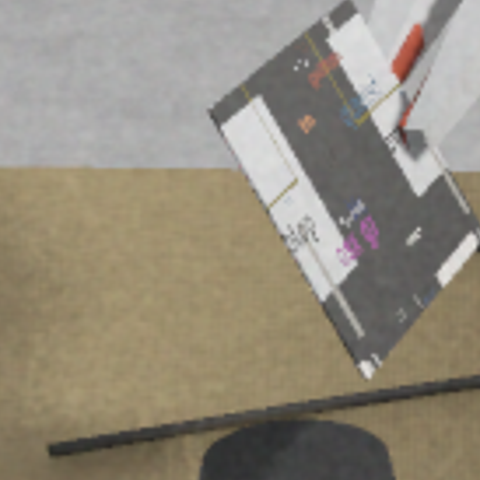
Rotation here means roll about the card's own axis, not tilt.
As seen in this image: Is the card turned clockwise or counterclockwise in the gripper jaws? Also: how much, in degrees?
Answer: counterclockwise, 31 degrees
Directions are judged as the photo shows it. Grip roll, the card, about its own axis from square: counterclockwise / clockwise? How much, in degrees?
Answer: counterclockwise, 31 degrees
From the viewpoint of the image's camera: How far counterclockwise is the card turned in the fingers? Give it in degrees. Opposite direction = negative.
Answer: +31
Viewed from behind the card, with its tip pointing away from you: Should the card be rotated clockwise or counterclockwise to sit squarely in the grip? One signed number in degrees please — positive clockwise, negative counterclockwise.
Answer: -31
